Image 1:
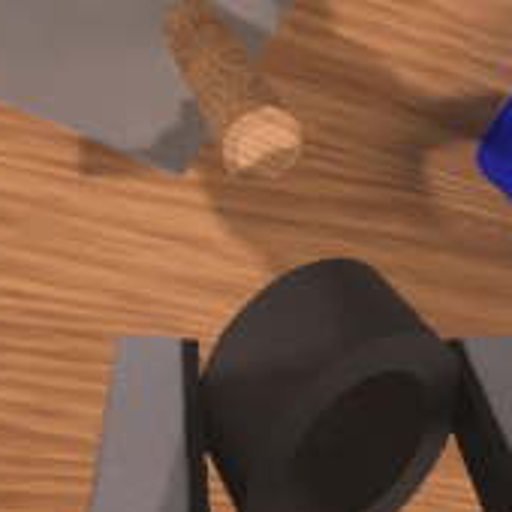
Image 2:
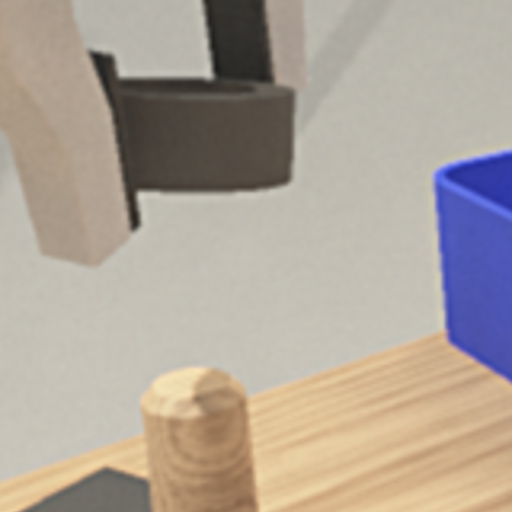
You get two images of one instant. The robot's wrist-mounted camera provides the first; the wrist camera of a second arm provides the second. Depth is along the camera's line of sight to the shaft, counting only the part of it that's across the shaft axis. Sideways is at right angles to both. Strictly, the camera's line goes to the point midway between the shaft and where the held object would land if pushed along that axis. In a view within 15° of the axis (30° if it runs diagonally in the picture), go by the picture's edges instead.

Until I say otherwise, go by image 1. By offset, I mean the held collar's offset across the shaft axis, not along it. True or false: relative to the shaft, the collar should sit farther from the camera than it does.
False

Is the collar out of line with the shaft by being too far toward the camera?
No

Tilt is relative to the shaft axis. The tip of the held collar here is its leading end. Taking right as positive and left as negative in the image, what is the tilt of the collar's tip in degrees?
-10°

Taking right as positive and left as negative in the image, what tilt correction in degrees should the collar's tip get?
10°

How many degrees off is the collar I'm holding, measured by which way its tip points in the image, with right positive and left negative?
-10°

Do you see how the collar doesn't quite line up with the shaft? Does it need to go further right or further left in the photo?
It needs to go further right.

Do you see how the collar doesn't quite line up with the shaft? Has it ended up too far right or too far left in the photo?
It's ended up too far left.

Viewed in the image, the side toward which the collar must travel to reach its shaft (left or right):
Right

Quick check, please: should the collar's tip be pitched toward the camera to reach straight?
No

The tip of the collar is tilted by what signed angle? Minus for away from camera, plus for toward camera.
+6°
